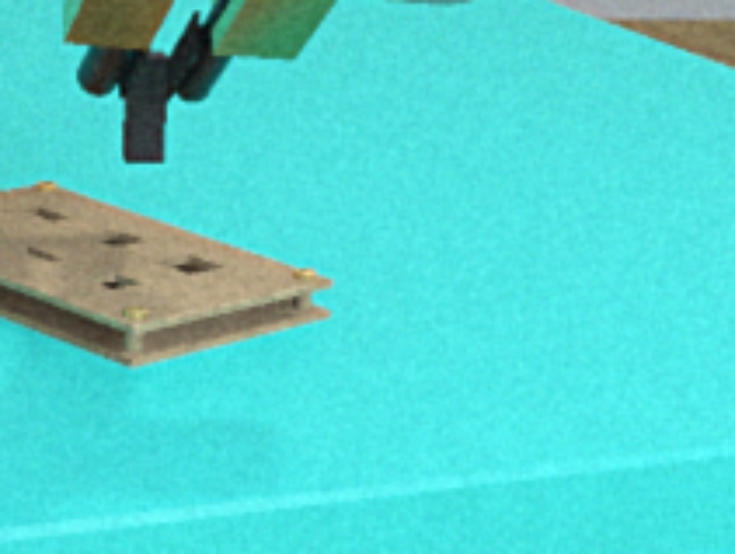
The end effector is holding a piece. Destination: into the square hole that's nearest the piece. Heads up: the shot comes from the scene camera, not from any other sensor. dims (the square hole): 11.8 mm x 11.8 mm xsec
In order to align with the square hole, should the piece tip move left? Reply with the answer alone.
Yes

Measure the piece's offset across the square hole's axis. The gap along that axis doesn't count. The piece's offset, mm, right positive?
5.4 mm

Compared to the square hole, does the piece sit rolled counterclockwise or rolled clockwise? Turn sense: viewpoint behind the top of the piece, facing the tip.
Clockwise

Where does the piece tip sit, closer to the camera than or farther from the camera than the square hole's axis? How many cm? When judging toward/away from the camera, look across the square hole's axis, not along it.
Hard to tell from this view: probably between 0.80 cm closer and 0.70 cm farther. A closer look or another angle would help.

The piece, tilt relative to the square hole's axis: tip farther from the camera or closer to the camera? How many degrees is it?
Closer, 2 degrees
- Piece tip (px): [142, 159]
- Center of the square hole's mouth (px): [116, 238]
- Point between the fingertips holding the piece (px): [144, 81]
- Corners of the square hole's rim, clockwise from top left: [85, 236], [116, 230], [147, 240], [115, 247]
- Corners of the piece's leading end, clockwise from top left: [120, 155], [158, 155], [165, 164], [126, 164]
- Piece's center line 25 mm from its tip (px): [146, 68]
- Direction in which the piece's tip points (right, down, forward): [-0.06, 0.98, 0.19]
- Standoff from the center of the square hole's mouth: 2.20 cm
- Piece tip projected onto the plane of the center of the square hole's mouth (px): [136, 238]
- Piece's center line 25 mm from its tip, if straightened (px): [150, 69]
